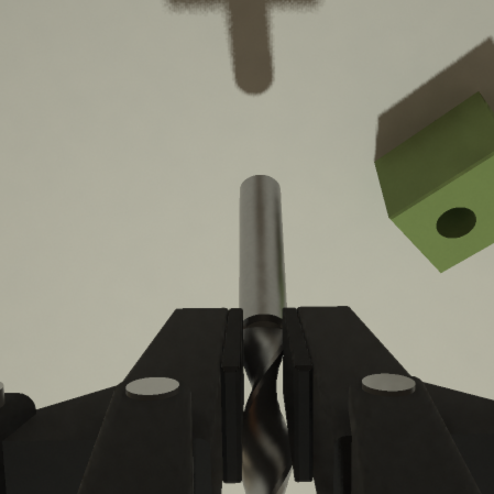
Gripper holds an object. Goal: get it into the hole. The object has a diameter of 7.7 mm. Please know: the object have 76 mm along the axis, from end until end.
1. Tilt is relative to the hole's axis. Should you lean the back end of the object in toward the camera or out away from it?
toward
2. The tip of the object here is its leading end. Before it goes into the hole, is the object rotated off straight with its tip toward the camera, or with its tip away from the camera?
It's rotated with its tip toward the camera.
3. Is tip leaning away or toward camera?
toward
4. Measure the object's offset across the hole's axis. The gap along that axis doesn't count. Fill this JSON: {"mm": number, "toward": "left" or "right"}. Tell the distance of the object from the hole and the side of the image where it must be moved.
{"mm": 35.2, "toward": "right"}
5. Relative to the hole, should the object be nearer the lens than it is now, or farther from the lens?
Farther
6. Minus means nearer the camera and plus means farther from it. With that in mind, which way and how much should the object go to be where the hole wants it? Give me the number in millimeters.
+19.3 mm
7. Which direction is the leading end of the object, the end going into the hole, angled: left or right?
right
